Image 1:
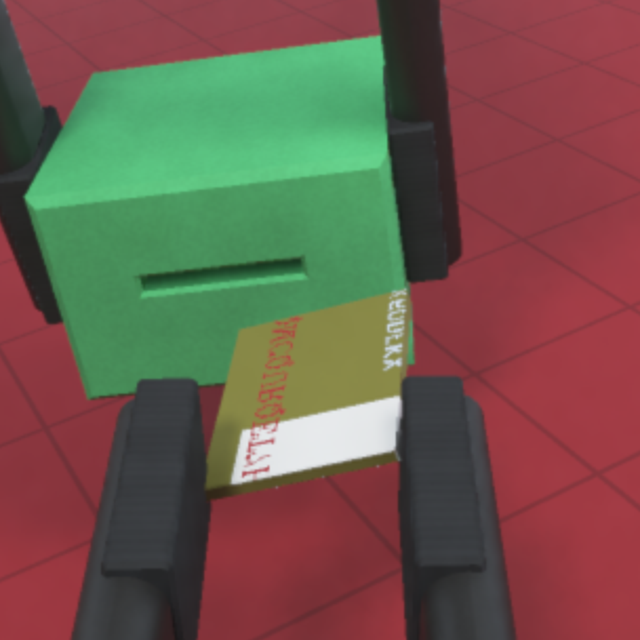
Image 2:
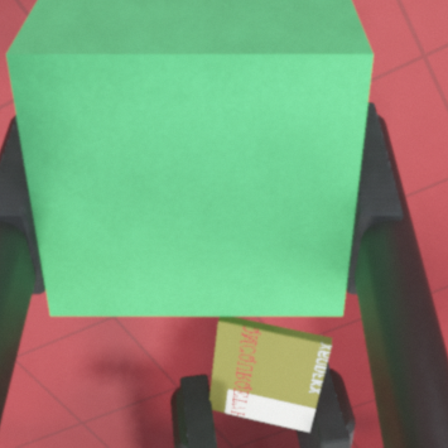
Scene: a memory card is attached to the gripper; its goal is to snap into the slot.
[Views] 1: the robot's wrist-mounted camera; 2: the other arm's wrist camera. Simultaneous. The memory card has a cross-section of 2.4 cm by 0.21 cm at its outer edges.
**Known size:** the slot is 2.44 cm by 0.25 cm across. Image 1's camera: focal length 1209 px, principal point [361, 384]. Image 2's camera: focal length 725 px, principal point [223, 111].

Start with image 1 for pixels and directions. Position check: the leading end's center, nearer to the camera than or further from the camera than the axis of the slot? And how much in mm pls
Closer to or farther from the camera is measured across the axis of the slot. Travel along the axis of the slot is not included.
6.1 mm nearer

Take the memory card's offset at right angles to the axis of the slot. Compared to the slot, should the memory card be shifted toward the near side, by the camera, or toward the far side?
Toward the far side, 6.1 mm.

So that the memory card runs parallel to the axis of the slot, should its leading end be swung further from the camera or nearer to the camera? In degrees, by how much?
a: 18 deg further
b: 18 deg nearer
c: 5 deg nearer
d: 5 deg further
d

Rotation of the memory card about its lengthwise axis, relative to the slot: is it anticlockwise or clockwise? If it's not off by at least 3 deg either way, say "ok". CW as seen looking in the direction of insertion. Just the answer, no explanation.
anticlockwise

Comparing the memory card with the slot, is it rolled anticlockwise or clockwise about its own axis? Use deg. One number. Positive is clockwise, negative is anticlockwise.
-11

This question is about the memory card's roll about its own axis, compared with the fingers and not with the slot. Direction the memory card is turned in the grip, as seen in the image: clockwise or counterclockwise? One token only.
counterclockwise

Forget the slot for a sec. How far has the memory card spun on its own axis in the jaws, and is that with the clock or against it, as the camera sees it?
19 degrees against the clock

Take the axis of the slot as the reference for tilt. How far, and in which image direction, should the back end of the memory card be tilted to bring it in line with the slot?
3° to the right

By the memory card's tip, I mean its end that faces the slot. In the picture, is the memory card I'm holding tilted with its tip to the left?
No

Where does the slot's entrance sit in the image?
[221, 277]

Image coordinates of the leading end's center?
[324, 314]

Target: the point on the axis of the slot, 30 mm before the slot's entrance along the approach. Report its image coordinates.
[197, 390]

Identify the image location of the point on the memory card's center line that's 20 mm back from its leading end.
[308, 409]

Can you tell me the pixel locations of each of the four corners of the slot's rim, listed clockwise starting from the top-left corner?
[138, 279], [300, 260], [303, 275], [142, 293]

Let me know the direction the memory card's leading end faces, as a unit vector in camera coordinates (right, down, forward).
[0.07, -0.62, 0.78]

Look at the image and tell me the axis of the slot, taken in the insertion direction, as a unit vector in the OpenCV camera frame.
[0.00, -0.56, 0.83]

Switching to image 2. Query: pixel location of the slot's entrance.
[196, 262]

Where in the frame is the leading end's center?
[275, 329]

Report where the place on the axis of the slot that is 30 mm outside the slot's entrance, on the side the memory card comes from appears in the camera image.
[199, 364]

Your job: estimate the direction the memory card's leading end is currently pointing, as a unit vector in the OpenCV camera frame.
[0.08, -0.82, -0.57]

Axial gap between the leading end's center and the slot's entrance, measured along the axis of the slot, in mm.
17.2 mm

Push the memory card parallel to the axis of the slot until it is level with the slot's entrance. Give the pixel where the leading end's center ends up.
[278, 267]

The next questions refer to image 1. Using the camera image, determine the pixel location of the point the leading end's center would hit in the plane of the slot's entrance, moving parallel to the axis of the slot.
[327, 255]
